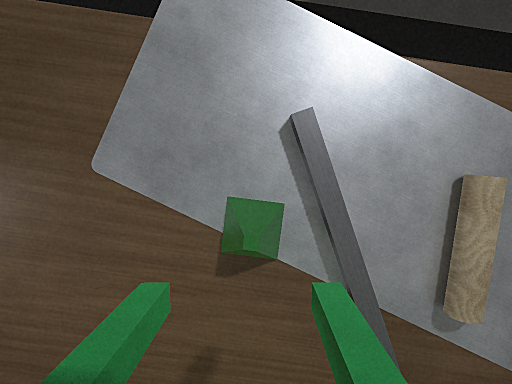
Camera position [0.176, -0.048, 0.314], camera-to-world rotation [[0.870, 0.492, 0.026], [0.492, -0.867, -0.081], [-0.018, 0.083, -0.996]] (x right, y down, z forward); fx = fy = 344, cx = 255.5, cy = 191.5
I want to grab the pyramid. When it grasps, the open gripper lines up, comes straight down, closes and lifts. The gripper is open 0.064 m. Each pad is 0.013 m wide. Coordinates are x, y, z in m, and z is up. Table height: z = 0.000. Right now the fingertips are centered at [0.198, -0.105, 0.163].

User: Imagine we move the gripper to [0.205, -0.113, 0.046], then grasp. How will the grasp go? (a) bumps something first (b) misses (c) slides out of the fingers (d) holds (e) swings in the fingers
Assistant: d

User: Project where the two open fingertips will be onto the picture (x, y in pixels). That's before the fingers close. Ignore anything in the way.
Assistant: [212, 251] and [293, 251]

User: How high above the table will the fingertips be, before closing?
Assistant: 0.046 m

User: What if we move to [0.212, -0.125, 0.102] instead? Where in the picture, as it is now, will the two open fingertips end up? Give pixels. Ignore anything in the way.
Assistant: [201, 296] and [301, 296]

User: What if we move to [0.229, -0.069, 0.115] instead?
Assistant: [268, 238] and [377, 238]
